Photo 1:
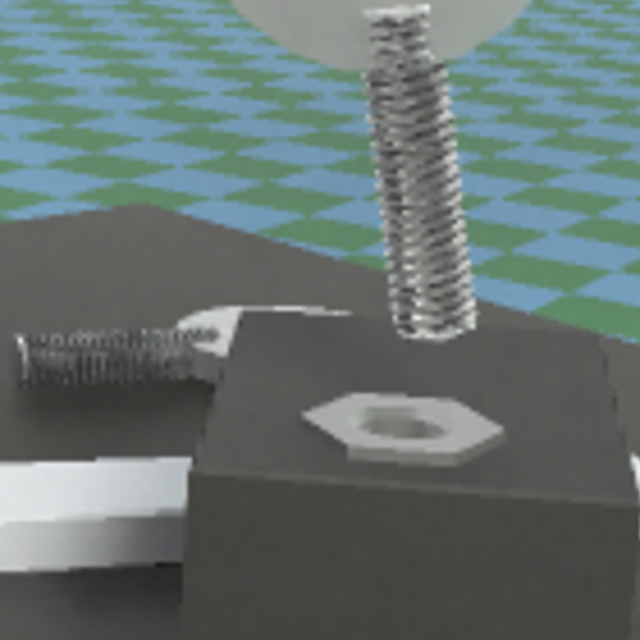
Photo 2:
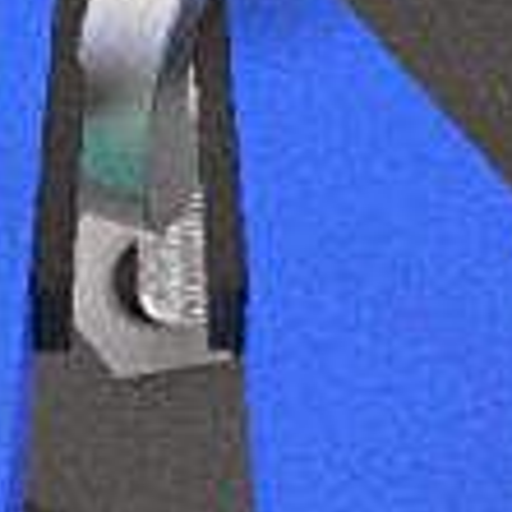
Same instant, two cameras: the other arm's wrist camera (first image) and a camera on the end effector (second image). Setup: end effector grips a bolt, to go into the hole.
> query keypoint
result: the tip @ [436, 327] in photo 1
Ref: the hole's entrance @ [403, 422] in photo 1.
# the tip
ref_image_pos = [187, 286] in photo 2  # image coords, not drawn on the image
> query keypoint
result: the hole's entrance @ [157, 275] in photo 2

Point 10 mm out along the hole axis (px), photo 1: [411, 318]
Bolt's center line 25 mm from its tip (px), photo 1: [403, 64]
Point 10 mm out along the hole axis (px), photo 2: [159, 240]
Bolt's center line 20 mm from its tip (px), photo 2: [193, 156]
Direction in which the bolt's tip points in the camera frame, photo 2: [-0.01, 0.62, 0.78]
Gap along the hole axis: 8.4 mm
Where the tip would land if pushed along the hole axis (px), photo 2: [184, 313]
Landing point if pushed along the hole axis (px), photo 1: [429, 413]

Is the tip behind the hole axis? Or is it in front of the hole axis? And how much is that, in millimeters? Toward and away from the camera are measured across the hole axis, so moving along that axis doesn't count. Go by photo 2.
In front, 3.3 mm

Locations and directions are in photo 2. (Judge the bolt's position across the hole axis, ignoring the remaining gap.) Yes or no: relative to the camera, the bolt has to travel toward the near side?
No

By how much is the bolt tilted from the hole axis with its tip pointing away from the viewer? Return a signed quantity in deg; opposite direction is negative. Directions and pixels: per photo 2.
-11.9

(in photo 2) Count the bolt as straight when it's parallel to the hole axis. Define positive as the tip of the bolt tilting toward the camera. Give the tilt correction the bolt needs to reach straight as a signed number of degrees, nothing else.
-11.9

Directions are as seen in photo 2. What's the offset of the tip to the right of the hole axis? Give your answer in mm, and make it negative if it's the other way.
+2.6

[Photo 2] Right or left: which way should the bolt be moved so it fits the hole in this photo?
left

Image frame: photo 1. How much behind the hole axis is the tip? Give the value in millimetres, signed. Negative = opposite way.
+3.4
